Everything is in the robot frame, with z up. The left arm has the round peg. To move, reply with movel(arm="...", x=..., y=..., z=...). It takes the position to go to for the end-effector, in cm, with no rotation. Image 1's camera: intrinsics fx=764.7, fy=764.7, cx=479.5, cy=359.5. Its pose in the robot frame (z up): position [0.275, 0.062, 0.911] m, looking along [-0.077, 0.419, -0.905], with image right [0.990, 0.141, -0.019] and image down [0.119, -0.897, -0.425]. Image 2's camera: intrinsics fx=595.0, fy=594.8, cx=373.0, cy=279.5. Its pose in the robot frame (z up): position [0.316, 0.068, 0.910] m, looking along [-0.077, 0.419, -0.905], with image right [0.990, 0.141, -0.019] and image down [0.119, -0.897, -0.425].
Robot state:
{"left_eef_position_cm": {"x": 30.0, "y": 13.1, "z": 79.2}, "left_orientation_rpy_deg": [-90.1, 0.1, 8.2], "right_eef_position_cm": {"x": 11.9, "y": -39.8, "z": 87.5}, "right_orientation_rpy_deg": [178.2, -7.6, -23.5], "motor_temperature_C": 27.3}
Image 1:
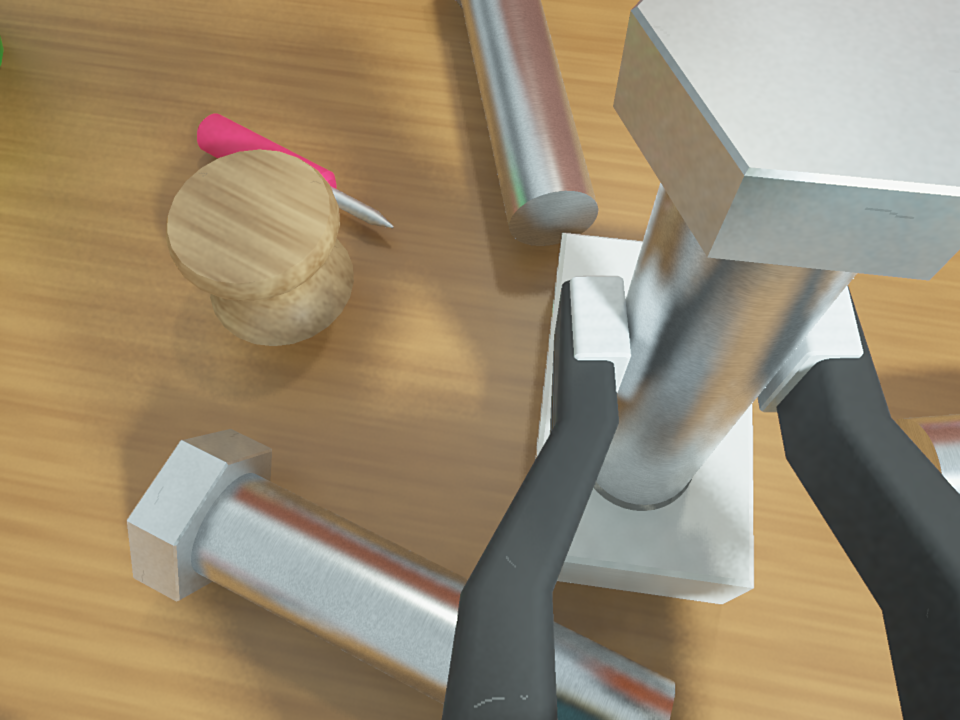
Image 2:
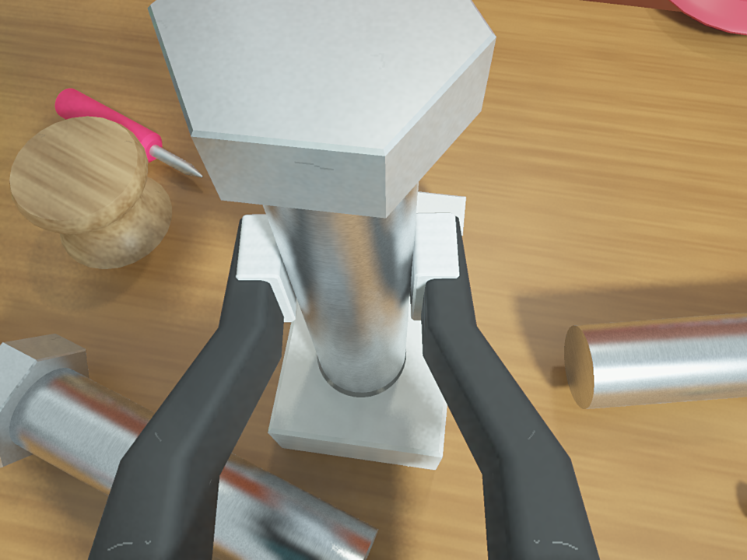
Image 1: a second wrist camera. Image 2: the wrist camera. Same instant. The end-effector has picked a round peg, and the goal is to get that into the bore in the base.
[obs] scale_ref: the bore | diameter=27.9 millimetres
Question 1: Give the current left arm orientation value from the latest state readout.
[-90.1, 0.1, 8.2]
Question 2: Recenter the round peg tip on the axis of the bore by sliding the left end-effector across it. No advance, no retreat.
movel(arm="left", x=30.0, y=13.1, z=79.2)
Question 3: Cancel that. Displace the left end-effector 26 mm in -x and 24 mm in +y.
movel(arm="left", x=27.4, y=15.5, z=79.2)
